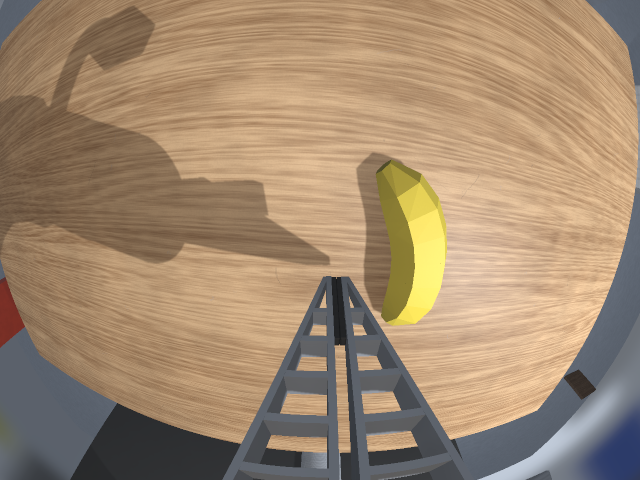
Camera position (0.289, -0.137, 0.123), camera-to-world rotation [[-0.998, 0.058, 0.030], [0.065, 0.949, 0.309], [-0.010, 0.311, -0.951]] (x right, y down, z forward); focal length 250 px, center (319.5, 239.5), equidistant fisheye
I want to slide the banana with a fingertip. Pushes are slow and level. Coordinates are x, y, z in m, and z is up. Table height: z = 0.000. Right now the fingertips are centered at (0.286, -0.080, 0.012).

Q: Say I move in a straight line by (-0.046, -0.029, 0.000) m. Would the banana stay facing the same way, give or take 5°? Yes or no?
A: No

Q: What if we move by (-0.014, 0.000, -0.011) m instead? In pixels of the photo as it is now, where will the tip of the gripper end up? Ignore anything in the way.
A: (360, 268)

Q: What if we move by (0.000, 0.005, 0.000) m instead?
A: (336, 288)

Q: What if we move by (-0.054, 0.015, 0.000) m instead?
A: (433, 295)

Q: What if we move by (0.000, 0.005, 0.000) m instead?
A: (336, 288)

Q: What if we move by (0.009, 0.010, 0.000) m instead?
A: (318, 297)
